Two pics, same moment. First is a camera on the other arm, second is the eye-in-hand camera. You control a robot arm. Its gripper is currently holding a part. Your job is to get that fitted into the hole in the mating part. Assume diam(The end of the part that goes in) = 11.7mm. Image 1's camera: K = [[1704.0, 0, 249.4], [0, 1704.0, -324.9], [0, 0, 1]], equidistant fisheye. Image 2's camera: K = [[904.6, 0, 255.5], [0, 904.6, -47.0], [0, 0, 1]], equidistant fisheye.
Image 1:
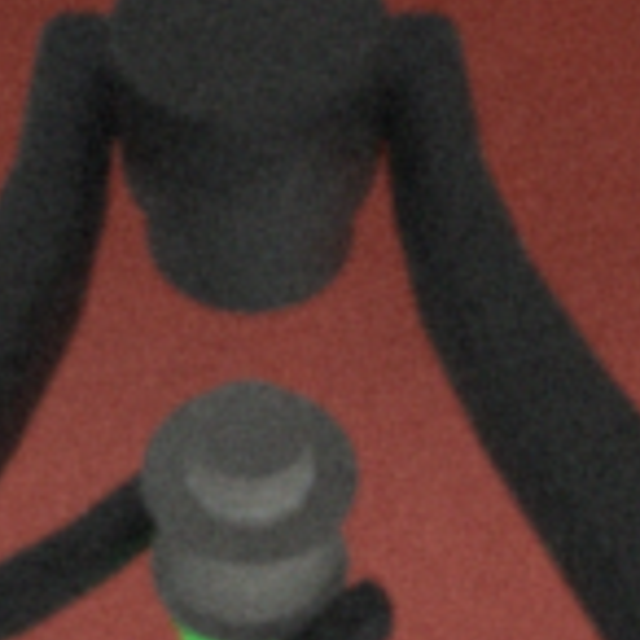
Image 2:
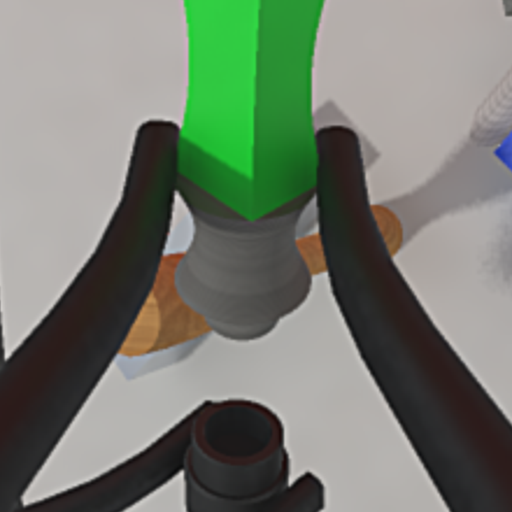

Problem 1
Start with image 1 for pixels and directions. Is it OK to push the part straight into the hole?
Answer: Yes. It's lined up and straight, so slide it straight in.
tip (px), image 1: (249, 429)
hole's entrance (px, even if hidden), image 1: (249, 233)
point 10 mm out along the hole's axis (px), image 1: (249, 307)
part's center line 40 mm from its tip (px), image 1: (249, 613)
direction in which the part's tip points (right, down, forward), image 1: [0.00, -0.84, -0.55]
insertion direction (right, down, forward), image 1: [0.00, -0.84, -0.55]
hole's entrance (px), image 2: (238, 431)
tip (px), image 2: (241, 315)
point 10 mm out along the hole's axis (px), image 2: (239, 395)
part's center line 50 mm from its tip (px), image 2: (251, 27)
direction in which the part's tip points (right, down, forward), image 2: [-0.03, 0.93, 0.36]
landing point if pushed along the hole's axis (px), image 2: (238, 431)
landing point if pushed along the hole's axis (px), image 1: (249, 233)
